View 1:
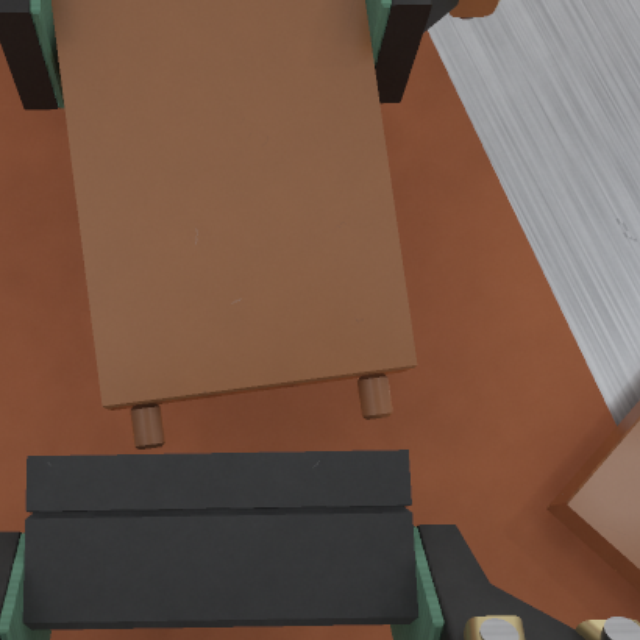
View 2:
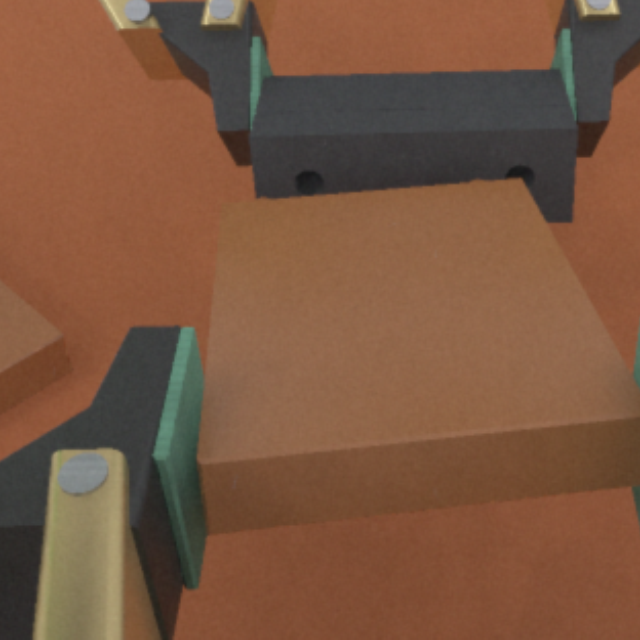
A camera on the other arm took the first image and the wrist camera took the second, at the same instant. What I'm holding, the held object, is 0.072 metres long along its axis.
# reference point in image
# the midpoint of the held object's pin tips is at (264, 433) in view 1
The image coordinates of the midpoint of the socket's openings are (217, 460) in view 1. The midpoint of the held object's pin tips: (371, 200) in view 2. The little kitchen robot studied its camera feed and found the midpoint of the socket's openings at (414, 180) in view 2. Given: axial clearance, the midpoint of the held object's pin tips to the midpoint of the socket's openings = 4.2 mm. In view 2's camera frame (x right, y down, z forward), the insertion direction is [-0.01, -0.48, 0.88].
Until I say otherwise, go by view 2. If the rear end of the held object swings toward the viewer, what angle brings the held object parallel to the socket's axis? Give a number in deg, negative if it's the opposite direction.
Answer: -8

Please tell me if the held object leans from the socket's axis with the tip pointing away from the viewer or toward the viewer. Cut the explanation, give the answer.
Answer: away

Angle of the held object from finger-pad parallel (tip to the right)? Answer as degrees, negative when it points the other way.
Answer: -7

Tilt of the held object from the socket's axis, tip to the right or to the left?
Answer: left

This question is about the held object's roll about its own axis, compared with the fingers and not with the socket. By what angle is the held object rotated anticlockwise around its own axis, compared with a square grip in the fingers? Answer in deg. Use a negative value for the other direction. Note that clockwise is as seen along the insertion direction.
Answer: 1

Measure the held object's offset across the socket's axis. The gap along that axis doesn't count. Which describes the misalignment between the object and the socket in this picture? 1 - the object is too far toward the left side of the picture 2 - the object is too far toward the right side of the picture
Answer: 1

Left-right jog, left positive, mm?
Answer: -7.2 mm
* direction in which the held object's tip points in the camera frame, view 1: [0.13, 0.99, -0.05]
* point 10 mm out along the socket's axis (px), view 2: (415, 212)
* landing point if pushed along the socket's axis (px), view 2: (371, 187)
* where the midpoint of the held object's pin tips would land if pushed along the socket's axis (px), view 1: (265, 460)

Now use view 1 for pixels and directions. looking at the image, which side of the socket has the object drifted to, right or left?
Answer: right

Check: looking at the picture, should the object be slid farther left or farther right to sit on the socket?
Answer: Farther left
